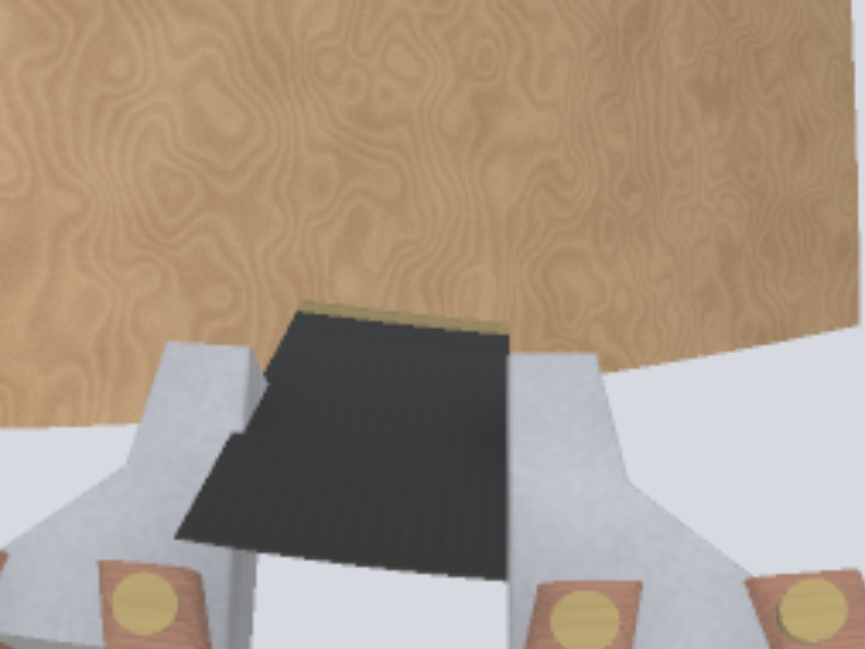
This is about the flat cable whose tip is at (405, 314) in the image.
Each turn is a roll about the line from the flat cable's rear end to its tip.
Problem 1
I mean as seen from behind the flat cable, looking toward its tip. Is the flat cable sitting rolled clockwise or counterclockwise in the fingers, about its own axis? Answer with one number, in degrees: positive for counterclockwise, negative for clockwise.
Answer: -5.6

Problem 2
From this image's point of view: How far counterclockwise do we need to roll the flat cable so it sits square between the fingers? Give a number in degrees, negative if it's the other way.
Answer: 5.6

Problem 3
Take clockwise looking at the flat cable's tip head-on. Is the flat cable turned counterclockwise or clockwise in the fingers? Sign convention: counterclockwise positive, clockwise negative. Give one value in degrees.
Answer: 5.6

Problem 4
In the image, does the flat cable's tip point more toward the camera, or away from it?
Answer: Away

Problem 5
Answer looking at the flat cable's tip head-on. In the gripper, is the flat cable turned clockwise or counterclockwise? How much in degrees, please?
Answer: 5.6° counterclockwise
